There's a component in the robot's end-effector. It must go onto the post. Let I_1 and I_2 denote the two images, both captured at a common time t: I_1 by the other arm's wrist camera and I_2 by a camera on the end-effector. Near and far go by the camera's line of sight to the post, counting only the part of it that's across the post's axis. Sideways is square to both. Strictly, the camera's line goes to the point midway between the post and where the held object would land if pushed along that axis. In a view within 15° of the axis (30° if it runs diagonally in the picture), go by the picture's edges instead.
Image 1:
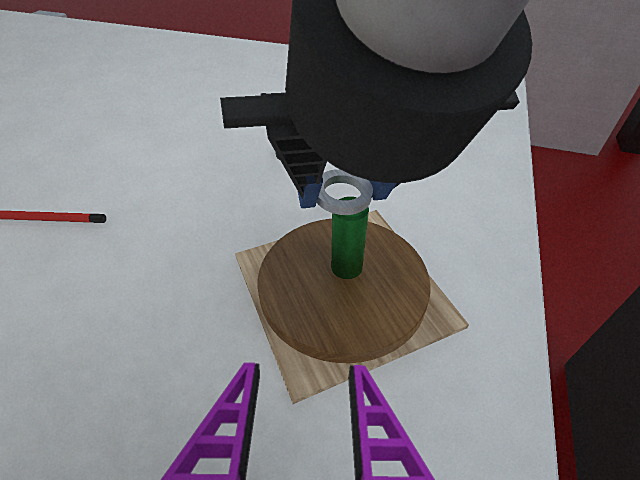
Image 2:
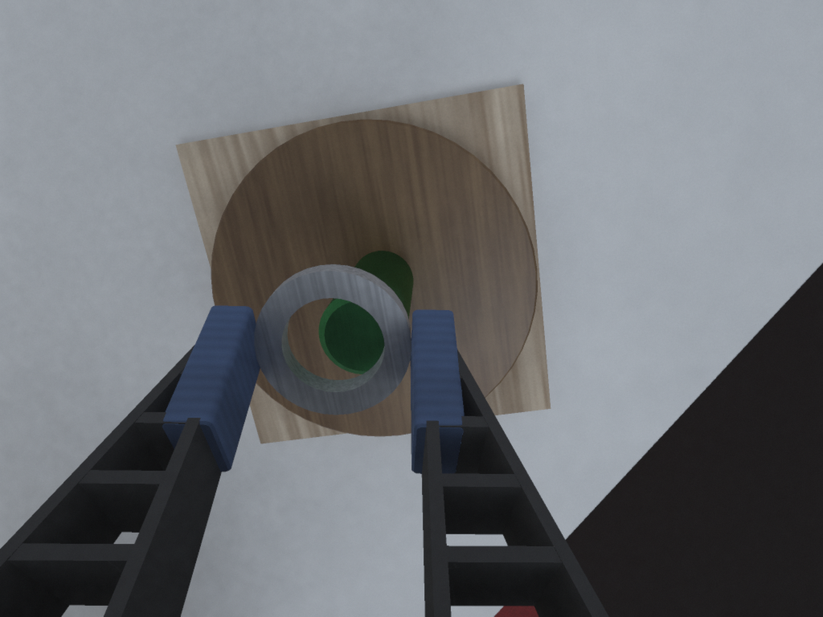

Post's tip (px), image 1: [350, 206]
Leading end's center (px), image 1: [342, 195]
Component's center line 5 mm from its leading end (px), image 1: [343, 189]
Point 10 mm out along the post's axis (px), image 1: [351, 194]
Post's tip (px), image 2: [361, 336]
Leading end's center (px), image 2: [336, 336]
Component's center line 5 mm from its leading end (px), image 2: [334, 344]
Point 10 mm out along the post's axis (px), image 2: [356, 351]
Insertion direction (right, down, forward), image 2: [0.04, -0.30, 0.95]
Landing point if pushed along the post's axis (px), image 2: [342, 325]
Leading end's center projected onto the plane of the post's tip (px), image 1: [341, 204]
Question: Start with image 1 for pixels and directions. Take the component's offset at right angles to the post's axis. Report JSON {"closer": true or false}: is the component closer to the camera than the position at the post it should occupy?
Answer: {"closer": false}
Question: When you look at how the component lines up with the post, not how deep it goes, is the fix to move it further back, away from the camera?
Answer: No
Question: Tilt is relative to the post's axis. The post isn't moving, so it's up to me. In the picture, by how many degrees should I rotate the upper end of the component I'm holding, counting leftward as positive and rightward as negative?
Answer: 4°
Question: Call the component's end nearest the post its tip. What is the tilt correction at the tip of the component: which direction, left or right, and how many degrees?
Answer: Right, 4°
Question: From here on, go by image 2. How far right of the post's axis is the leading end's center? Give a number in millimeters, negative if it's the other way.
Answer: -5.9
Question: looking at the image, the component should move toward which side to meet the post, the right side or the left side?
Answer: the right side
